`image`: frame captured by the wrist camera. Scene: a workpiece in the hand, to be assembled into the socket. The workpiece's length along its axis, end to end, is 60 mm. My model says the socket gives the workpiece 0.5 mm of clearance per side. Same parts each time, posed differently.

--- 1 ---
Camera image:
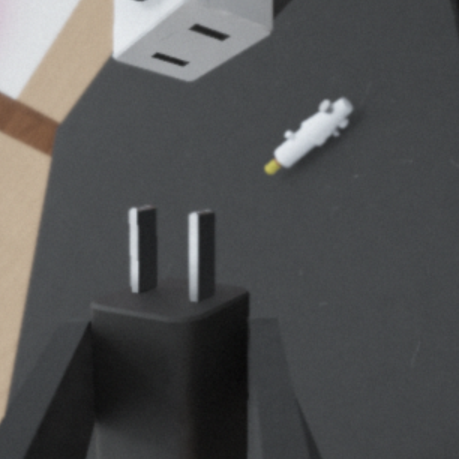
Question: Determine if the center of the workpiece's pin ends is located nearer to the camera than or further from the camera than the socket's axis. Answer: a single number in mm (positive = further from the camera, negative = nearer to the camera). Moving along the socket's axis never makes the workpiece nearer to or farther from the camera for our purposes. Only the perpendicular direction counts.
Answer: 4.4

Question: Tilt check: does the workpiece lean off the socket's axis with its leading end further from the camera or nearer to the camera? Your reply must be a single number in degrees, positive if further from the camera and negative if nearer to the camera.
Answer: -18

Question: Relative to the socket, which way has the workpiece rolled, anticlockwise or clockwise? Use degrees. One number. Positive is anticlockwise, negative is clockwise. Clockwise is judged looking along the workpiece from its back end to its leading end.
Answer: -25

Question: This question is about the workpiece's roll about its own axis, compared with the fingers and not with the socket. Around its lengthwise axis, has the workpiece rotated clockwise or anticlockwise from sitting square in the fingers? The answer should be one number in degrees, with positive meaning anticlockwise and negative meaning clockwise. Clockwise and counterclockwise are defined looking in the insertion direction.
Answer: 29

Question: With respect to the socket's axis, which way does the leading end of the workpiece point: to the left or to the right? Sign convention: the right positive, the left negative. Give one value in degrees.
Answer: -1

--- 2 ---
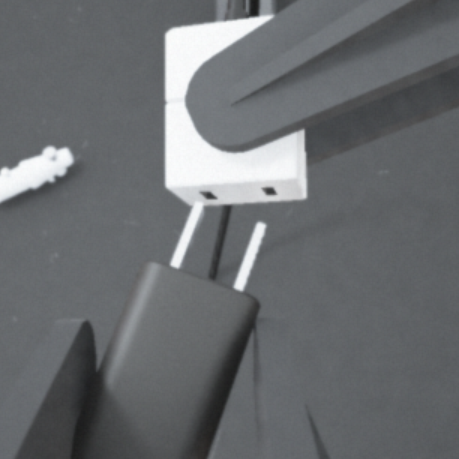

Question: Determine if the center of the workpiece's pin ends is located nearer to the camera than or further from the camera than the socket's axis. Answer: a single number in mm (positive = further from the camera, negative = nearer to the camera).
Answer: -3.2

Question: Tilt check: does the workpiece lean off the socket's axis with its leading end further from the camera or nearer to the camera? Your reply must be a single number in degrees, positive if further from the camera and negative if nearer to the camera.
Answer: 8

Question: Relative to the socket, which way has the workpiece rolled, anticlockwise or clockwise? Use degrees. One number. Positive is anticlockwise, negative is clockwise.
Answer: -13

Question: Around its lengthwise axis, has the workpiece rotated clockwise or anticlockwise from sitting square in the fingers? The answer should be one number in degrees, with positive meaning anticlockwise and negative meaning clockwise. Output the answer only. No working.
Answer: -1

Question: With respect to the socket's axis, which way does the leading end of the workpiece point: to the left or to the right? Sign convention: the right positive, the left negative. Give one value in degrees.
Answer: 20

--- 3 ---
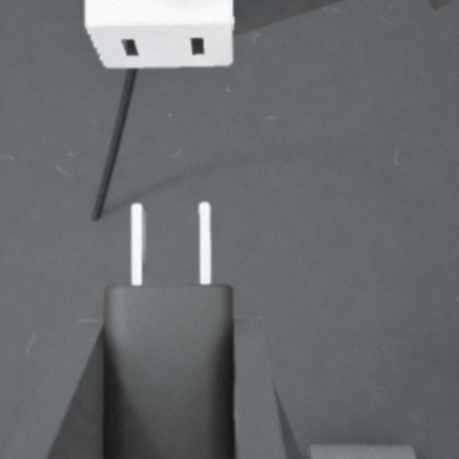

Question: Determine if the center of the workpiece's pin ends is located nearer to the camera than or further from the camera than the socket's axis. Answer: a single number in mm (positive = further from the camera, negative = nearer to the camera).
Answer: 5.7

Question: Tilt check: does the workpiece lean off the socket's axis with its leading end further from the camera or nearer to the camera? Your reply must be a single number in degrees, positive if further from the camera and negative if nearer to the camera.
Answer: 0

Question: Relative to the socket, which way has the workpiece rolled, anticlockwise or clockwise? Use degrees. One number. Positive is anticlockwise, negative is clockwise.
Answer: 0

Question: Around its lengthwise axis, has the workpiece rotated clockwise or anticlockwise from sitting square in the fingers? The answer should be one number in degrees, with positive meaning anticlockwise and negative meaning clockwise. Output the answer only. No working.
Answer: 0

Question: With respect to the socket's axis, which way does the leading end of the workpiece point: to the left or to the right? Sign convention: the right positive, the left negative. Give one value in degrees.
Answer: 0

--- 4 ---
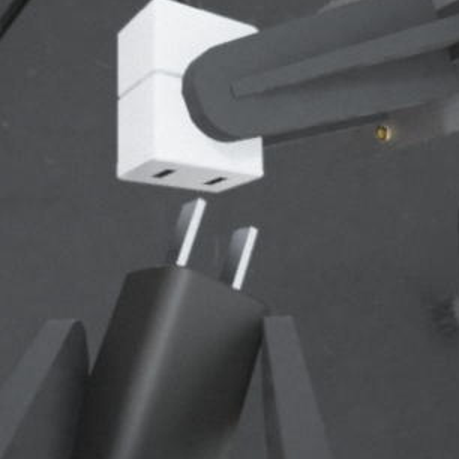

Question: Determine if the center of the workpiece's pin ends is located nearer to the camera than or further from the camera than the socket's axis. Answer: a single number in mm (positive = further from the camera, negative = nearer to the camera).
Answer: -6.3

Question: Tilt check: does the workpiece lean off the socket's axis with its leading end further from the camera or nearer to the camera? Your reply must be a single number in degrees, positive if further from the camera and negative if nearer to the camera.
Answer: 10

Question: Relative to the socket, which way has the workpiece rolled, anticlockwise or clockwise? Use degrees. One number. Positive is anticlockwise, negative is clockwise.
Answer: 3

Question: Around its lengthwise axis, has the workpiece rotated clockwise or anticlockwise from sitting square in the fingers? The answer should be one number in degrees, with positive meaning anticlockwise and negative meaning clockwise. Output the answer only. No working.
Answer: -34

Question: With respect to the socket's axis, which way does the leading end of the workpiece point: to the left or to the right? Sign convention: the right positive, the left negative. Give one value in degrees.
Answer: 18

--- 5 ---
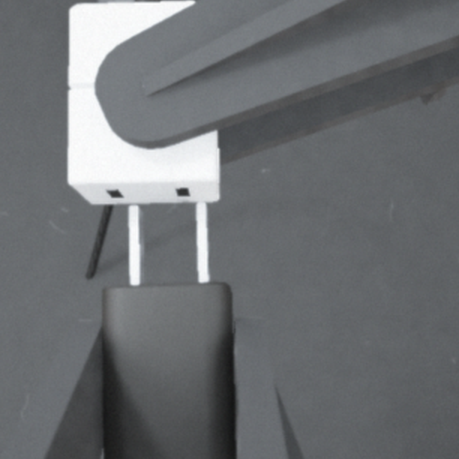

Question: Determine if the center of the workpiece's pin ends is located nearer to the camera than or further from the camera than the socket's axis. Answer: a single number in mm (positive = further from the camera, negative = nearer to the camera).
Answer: 3.8

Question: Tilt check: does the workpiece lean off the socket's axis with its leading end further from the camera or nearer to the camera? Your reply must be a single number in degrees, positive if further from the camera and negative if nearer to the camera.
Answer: 1

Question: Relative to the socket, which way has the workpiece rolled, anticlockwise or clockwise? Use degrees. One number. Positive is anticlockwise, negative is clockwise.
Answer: 2

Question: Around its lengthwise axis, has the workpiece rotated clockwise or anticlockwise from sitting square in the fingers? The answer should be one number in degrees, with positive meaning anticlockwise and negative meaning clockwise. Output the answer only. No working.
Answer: 2

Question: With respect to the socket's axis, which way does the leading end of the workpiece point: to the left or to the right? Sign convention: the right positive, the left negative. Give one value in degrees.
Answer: -1

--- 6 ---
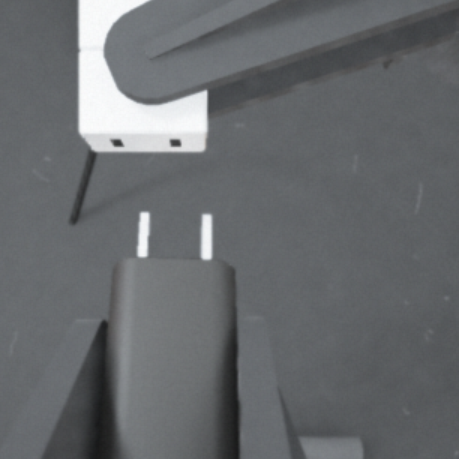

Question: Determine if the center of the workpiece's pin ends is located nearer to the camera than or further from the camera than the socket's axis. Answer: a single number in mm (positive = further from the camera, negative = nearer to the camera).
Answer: -5.5

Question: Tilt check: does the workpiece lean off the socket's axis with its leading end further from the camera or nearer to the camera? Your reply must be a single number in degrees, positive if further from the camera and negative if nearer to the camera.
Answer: 27

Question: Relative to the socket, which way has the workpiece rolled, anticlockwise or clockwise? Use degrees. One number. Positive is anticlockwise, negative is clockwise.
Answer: -3

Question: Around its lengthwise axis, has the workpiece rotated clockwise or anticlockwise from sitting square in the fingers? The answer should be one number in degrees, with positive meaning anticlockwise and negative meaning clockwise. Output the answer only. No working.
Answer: -6

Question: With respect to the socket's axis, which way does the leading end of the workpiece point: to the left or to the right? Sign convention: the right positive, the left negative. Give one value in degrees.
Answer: 2

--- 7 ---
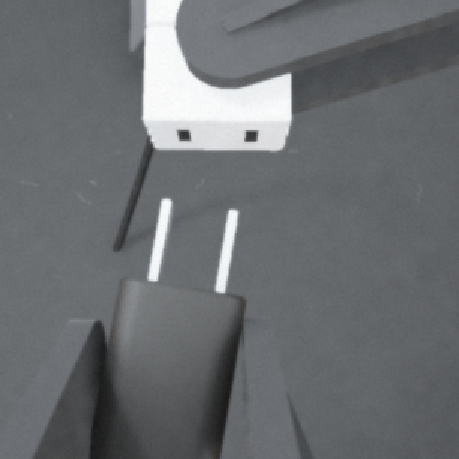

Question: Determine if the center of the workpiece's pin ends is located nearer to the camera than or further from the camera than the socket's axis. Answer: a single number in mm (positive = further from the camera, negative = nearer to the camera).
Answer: 4.1

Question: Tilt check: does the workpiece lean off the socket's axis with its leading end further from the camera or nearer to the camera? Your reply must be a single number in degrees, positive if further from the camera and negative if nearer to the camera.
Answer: -1

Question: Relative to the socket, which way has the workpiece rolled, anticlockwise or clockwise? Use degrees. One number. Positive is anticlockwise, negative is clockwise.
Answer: 0

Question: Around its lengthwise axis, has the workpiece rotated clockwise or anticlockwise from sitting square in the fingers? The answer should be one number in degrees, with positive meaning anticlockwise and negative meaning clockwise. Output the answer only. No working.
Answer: 0

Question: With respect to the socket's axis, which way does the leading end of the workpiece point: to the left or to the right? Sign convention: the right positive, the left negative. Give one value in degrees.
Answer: 9

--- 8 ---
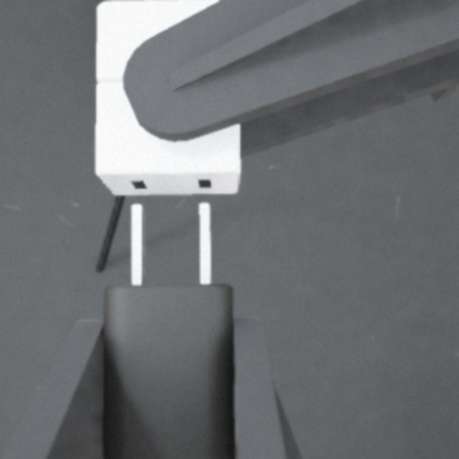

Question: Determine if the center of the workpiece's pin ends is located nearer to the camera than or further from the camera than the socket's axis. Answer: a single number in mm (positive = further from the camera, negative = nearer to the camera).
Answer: 0.0

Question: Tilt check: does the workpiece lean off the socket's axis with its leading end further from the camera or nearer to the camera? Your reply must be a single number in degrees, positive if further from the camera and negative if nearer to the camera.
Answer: 0

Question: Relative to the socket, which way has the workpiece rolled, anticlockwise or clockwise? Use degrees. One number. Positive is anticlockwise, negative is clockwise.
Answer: 0

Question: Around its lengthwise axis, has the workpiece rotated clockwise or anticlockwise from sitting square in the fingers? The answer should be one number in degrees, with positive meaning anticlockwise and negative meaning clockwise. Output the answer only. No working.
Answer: 0

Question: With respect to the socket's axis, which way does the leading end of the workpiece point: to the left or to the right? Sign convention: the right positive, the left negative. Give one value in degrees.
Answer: 0
